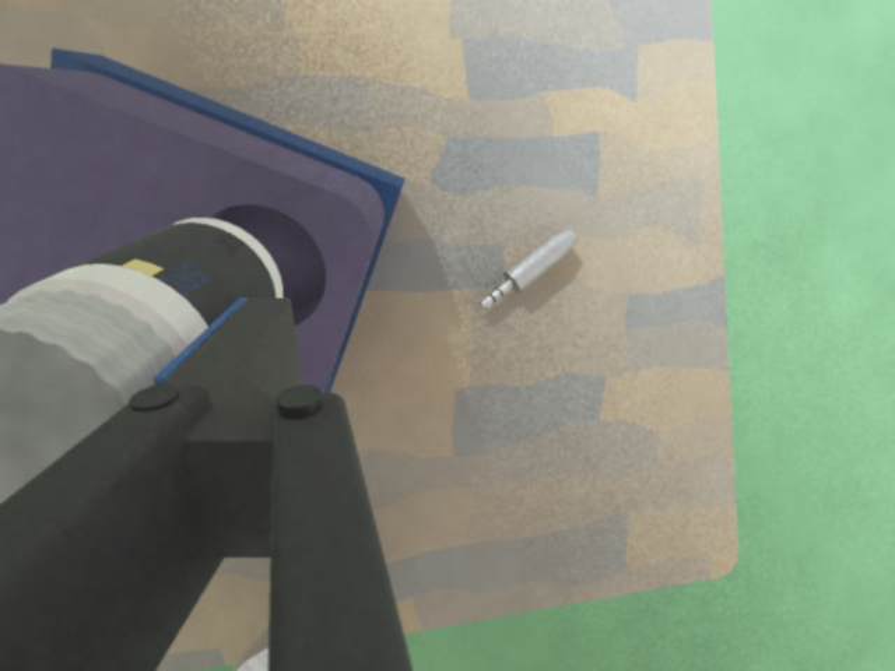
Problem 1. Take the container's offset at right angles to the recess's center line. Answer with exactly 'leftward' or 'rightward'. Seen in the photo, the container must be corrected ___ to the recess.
rightward
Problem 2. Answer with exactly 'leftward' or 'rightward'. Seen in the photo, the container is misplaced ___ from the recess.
leftward
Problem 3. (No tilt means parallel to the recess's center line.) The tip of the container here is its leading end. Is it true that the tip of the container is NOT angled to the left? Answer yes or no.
yes
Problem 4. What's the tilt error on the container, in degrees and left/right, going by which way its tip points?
2° right
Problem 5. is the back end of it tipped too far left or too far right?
left
